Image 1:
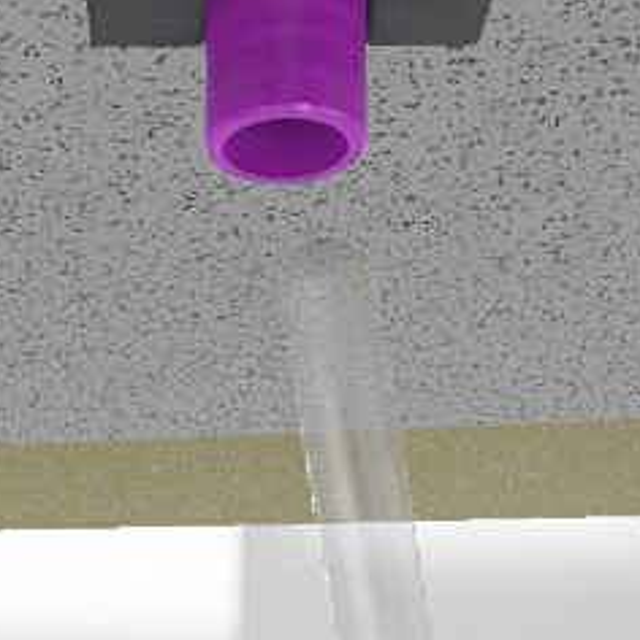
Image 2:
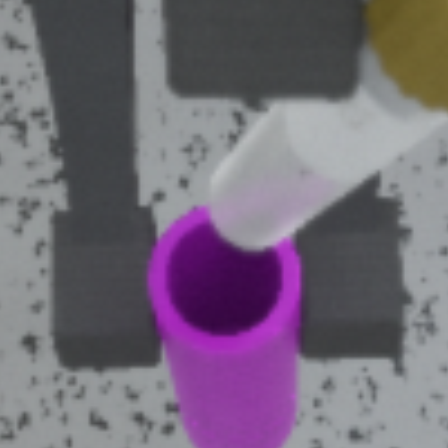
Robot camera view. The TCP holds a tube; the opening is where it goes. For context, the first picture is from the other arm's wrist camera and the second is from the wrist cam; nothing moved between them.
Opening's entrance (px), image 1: (285, 150)
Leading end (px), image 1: (317, 240)
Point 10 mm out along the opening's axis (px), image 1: (285, 252)
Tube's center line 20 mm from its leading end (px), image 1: (355, 466)
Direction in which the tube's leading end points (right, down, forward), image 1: [-0.17, -0.98, -0.02]
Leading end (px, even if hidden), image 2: (246, 206)
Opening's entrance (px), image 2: (224, 277)
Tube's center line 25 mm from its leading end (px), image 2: (300, 157)
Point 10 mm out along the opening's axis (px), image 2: (220, 243)
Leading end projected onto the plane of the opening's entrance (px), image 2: (248, 244)
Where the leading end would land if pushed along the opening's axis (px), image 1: (316, 133)
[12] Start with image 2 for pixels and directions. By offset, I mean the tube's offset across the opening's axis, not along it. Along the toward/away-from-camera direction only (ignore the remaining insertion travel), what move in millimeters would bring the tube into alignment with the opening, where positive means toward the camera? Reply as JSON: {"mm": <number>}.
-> {"mm": 3}
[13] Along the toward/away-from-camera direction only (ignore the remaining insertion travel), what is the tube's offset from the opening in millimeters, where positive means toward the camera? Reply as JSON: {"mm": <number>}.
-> {"mm": -3}
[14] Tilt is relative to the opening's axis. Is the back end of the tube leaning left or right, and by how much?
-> Right, 10°
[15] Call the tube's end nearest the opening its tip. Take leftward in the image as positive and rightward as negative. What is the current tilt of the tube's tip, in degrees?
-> 10°
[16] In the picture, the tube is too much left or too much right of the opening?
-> Too much right
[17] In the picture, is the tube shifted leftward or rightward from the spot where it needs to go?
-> It's shifted rightward.
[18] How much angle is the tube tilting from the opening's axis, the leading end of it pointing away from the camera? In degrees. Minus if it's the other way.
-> 12
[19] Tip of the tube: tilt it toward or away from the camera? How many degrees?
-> Toward, 12°
